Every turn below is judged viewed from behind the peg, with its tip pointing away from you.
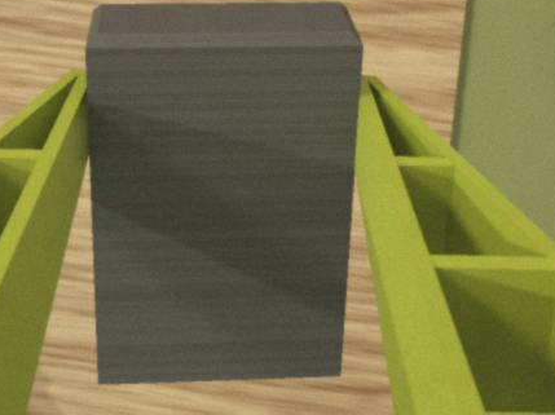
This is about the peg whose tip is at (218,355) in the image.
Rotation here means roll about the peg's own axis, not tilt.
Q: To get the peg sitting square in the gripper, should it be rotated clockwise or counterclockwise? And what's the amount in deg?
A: clockwise, 4 degrees
